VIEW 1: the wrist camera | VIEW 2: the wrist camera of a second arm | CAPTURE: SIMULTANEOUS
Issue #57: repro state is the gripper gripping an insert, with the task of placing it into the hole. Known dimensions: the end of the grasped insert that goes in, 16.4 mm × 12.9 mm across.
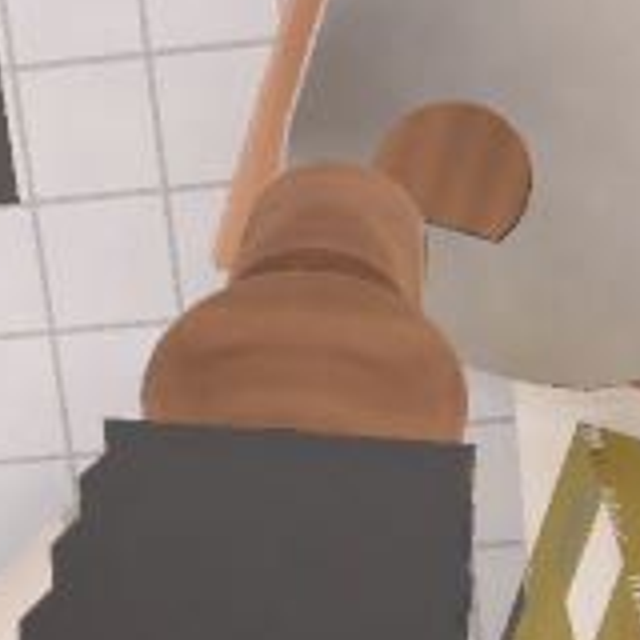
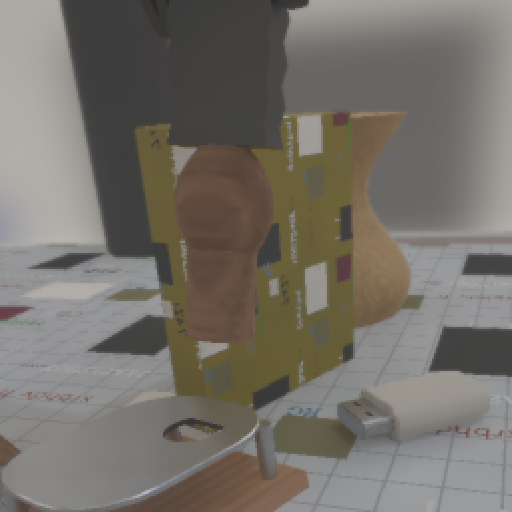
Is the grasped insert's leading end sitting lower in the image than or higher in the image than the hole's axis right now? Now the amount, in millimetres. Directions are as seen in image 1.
0 mm
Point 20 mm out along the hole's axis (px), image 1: [475, 226]
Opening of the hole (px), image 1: [450, 181]
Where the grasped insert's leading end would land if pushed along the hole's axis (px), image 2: [236, 430]
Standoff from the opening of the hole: 25 mm
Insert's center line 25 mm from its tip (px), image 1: [310, 368]
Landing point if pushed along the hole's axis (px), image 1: [324, 184]
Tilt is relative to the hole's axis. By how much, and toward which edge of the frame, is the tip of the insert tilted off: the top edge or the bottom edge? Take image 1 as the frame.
8.9° toward the top edge
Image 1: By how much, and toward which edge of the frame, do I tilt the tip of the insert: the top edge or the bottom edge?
8.9° toward the bottom edge
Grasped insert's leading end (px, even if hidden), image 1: [336, 243]
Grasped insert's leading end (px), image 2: [220, 337]
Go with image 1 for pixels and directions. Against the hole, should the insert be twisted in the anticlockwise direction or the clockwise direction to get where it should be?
clockwise
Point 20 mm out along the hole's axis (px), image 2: [179, 356]
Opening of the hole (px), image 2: [193, 428]
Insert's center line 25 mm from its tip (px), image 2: [222, 228]
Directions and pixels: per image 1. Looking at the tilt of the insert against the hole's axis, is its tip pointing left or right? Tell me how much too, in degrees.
7.3° right
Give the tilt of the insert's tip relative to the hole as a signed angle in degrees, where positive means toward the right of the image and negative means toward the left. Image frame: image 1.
+7.3°
